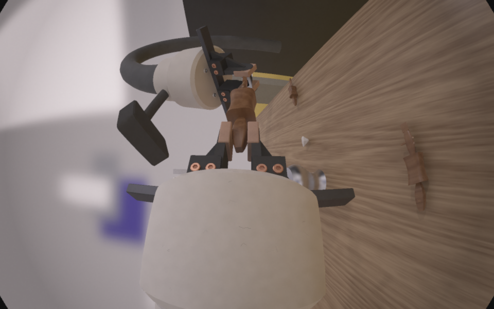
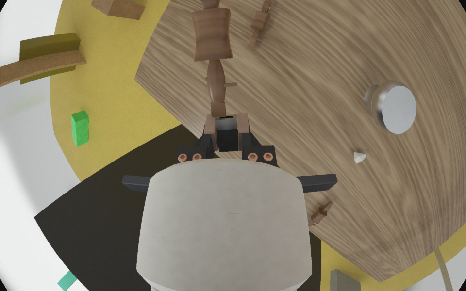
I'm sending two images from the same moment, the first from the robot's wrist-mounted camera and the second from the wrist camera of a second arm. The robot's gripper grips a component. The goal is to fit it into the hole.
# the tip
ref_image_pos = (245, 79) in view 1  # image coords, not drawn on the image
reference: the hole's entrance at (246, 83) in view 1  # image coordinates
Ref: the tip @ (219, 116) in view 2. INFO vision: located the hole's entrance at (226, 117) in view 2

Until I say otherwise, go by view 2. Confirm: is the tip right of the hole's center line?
No

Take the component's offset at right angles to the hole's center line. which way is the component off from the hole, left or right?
left
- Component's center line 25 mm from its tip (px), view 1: (244, 92)
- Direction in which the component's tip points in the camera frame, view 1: [0.04, -0.77, 0.63]
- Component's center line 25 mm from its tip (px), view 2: (215, 77)
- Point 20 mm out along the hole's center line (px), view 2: (224, 86)
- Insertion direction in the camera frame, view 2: [0.05, 0.86, 0.51]
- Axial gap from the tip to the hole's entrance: 1.2 mm
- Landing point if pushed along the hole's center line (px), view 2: (219, 117)
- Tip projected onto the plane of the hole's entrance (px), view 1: (245, 79)
